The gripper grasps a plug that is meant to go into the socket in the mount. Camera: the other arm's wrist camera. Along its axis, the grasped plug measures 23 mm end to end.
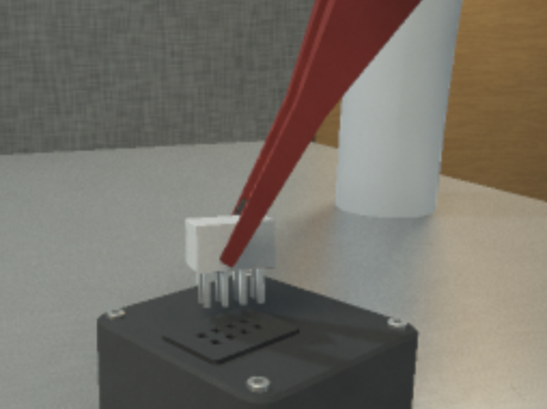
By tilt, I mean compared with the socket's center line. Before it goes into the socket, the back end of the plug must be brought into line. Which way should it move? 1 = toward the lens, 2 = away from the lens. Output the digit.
1

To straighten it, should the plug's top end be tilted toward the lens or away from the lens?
Toward the lens, 5 degrees.

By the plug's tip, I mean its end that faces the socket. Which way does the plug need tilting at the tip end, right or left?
Left

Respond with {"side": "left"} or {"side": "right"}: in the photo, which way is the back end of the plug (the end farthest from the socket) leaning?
{"side": "left"}

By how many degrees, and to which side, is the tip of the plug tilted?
2° to the right

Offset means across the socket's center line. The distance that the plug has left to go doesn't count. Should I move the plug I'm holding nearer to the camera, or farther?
I should move it nearer.

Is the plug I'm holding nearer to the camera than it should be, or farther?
It's farther than it should be.

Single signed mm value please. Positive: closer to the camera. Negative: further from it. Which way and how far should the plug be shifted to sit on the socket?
11.6
